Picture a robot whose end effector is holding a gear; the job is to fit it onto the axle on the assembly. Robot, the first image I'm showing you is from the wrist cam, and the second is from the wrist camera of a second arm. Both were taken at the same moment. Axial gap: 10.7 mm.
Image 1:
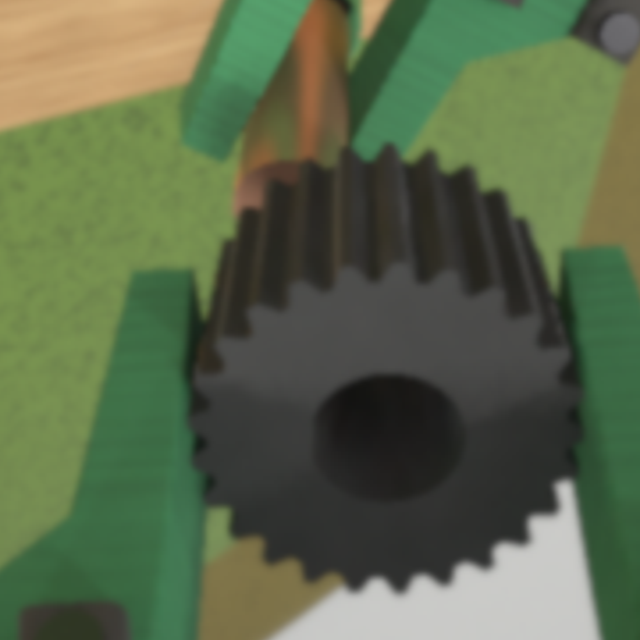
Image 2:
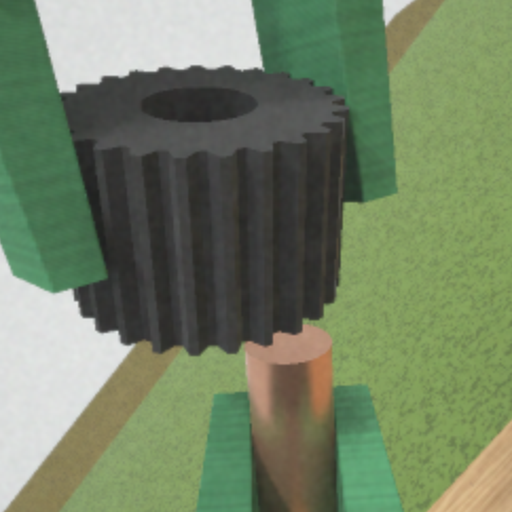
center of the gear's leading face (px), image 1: (379, 294)
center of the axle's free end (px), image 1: (288, 207)
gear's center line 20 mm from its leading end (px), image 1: (386, 426)
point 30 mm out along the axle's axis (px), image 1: (268, 427)
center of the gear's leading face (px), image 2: (208, 279)
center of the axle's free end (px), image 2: (288, 342)
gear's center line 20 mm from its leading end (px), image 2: (199, 118)
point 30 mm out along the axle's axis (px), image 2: (273, 110)
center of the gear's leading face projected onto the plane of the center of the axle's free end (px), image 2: (217, 356)
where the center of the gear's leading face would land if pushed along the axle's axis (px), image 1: (379, 225)
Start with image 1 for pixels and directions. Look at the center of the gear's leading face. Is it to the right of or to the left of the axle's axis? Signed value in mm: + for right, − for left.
9.3
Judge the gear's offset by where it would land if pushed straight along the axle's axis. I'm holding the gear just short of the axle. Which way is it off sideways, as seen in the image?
Right.
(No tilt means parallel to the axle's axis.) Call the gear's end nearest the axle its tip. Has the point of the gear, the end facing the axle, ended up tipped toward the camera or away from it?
Away from it
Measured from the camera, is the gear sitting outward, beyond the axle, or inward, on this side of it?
Outward
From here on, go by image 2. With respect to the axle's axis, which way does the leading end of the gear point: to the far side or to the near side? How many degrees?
far side, 8°
